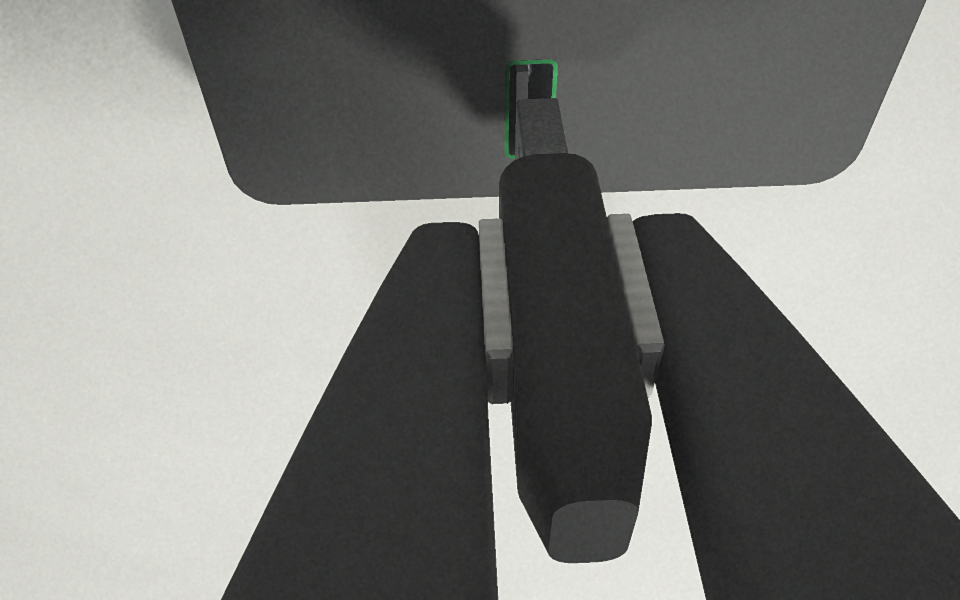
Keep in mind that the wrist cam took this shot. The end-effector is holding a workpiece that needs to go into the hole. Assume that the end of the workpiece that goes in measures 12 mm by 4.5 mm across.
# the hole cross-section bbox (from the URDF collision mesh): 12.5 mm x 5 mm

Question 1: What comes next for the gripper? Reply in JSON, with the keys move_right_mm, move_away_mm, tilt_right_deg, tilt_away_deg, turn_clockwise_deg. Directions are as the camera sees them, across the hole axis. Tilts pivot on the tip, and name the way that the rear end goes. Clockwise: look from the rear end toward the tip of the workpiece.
{"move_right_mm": -0.1, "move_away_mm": -0.2, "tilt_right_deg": 0, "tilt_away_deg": 0, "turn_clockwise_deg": 0}

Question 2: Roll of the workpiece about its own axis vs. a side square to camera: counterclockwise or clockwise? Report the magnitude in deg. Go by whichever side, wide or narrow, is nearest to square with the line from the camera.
9 degrees clockwise
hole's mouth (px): (529, 111)
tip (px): (535, 143)
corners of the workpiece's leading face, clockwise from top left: (516, 98), (558, 96), (552, 185), (514, 186)
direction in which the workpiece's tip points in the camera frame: [-0.04, -0.74, 0.68]

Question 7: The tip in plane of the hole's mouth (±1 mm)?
no
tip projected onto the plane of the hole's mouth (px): (530, 112)
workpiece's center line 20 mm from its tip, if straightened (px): (553, 270)
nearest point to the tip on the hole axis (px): (534, 142)
